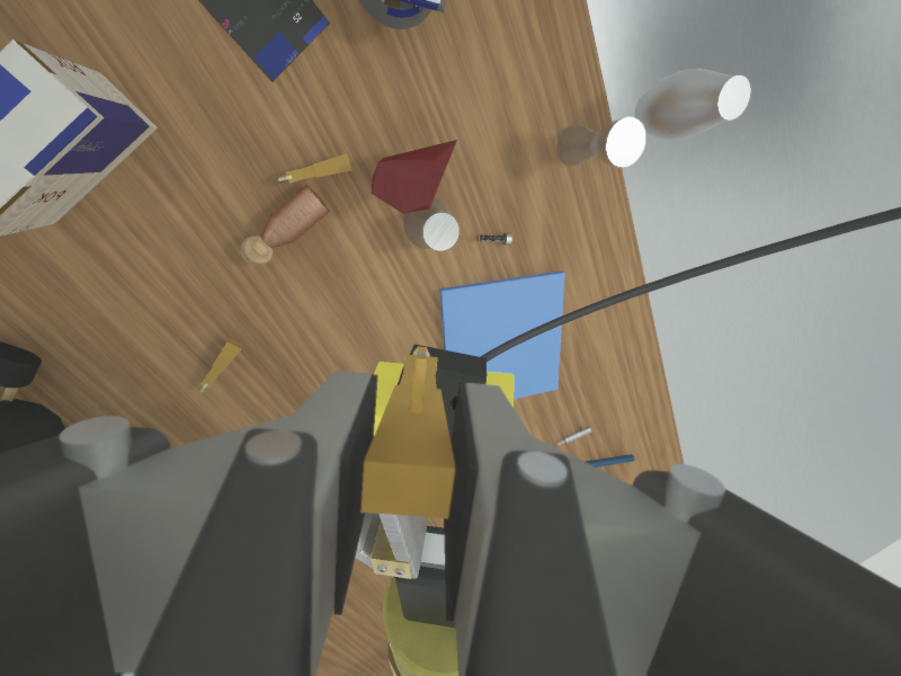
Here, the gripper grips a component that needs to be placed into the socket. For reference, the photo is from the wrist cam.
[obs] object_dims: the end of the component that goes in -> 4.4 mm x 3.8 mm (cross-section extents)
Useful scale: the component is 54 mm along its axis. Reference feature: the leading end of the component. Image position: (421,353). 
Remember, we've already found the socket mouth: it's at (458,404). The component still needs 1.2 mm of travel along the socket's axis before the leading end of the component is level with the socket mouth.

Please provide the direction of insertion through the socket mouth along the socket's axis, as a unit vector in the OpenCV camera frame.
[0.08, -0.33, 0.94]
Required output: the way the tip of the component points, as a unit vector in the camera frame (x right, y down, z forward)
[-0.03, -0.30, 0.95]
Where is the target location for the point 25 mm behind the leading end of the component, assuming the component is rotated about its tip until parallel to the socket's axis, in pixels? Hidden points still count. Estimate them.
(404,398)
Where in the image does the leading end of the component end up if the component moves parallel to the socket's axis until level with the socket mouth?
(422,351)
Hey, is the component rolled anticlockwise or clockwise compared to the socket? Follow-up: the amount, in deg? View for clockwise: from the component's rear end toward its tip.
3.5 degrees anticlockwise
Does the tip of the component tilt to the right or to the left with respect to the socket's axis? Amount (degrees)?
5.9 degrees left
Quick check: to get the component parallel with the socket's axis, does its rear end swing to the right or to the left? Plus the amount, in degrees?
5.9 degrees left
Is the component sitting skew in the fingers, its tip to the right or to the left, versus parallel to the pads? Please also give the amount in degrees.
0.0 degrees
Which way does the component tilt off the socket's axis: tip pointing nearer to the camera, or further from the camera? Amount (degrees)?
2.8 degrees further
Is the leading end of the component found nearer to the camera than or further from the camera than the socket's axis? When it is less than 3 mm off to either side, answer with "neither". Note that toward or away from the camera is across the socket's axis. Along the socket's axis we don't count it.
Nearer
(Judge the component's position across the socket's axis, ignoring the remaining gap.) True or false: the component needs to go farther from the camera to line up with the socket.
True
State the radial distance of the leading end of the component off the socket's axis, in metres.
0.0186
